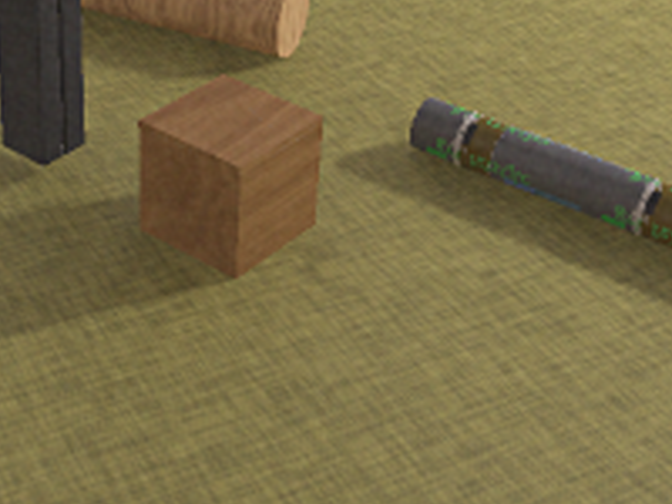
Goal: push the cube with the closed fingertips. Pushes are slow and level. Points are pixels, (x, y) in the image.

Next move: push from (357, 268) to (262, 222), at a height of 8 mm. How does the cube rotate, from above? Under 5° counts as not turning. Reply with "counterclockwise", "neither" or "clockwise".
neither
